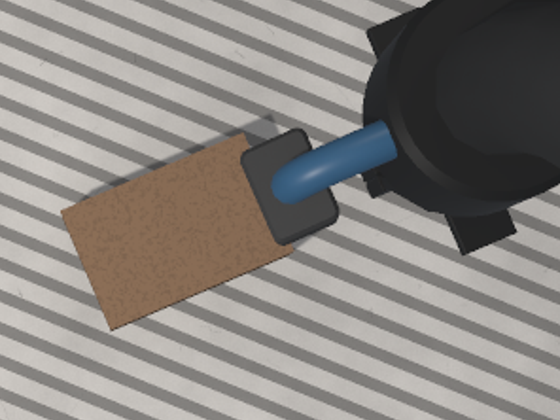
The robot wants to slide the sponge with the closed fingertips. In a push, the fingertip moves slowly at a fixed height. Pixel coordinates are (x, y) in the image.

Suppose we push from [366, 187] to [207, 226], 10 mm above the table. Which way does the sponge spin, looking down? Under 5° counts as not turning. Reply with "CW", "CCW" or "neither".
neither
